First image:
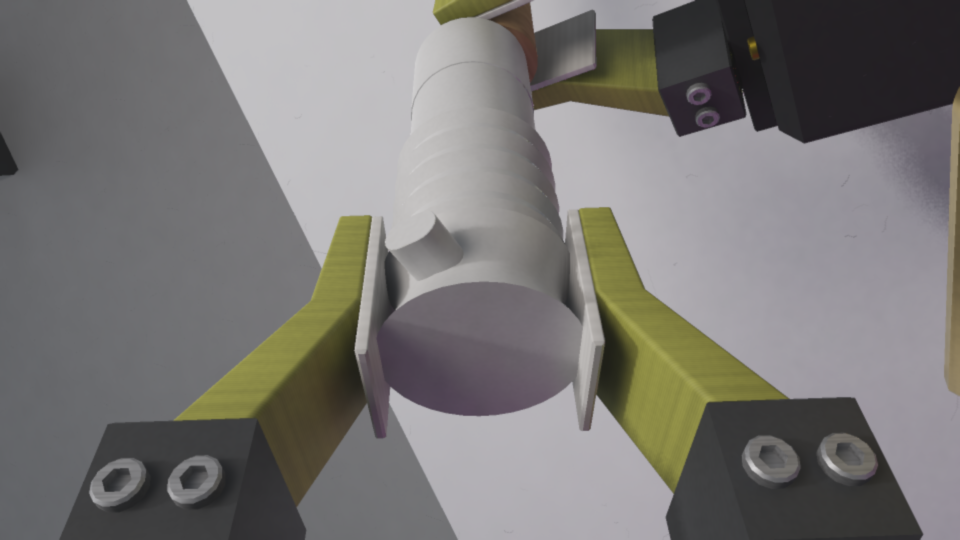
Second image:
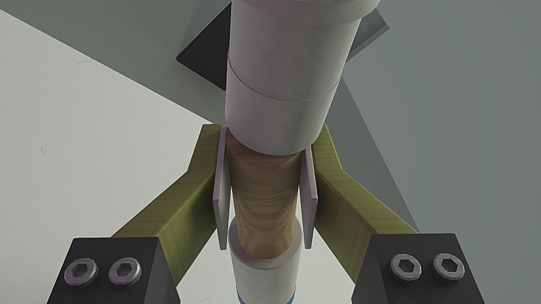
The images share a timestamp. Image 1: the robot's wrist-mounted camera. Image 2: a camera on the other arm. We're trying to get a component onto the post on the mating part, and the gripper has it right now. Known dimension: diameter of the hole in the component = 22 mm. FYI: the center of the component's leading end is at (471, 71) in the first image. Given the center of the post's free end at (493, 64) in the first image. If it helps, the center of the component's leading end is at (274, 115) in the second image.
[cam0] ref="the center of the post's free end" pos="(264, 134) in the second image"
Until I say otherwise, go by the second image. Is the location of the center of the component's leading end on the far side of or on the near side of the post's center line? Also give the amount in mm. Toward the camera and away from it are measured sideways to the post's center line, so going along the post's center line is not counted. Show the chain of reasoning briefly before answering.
The second image: leading end at (274, 115), post at (264, 134)
The first image: leading end at (471, 71), post at (493, 64)
Let g be the gap along the axis, d the offset away from the second image's camera, and s the offset to the right in the second image
s ≈ 2.5 mm
In the second image it looks 5.1 mm out along the axis: 0.66 g + 0.75 d - 0.01 s = 5.1
In the first image it looks -5.4 mm across the axis (right is positive): -0.92 d - 0.4 s = -5.4
Solving: g = 2.3 mm, d = 4.8 mm
=> 4.8 mm to the far side
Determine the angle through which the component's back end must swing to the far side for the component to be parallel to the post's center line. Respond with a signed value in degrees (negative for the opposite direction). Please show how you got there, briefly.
Leading end at (274, 115)
30 mm back along its center line: (293, 22)
If it were straight, that would be at (275, 16)
The difference has a component of 5.1 px to the near side
At about 2.71 px/mm, that's 5.1 / 2.71 = 1.9 mm
Its back end leans asin(1.9 / 30) = 4° that way, so its leading end points to the far side
=> 4
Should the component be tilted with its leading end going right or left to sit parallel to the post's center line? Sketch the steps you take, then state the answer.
Leading end at (274, 115)
30 mm back along its center line: (293, 22)
If it were straight, that would be at (275, 16)
The difference has a component of 17.2 px right
At about 4.78 px/mm, that's 17.2 / 4.78 = 3.6 mm
Its back end leans asin(3.6 / 30) = 7° that way, so its leading end points left
=> Right
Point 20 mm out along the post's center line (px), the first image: (497, 119)
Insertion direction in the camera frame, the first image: [-0.03, -0.79, 0.61]
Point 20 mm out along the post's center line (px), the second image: (264, 76)
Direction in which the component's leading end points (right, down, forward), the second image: [-0.13, 0.57, 0.81]
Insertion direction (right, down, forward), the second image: [-0.01, 0.63, 0.78]
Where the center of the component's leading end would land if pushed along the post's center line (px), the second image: (273, 121)
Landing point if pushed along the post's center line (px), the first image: (470, 65)
